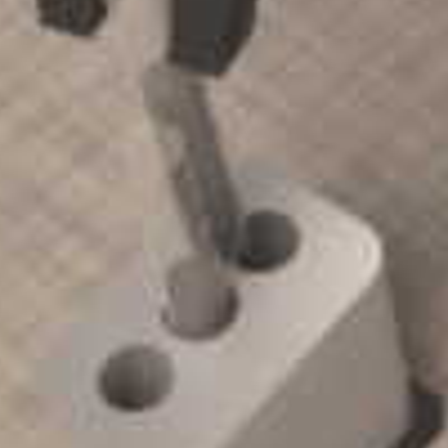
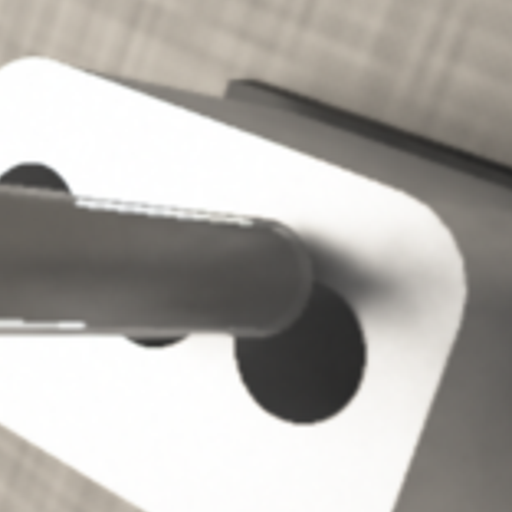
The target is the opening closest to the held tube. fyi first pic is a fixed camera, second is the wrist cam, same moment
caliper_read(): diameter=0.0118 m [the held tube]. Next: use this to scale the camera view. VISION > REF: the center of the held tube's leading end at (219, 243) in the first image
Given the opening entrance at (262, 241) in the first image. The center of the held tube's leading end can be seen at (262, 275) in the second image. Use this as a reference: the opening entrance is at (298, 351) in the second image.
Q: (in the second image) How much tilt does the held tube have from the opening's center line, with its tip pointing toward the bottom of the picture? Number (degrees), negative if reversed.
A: 0
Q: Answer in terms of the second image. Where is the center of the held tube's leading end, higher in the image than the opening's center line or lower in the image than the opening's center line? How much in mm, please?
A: higher, 7.3 mm
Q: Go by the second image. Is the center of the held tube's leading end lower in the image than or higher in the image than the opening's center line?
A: higher
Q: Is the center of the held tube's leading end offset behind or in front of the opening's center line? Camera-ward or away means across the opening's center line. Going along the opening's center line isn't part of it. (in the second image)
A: behind
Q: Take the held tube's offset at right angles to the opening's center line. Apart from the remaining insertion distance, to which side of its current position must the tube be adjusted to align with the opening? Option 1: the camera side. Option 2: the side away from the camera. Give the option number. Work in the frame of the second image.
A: 1
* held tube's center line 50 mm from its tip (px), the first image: (167, 77)
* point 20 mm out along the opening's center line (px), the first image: (245, 178)
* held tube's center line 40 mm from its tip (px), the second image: (8, 259)
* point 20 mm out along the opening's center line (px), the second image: (186, 353)
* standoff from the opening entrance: 1.3 mm
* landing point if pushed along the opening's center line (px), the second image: (269, 276)
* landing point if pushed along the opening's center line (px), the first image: (220, 248)
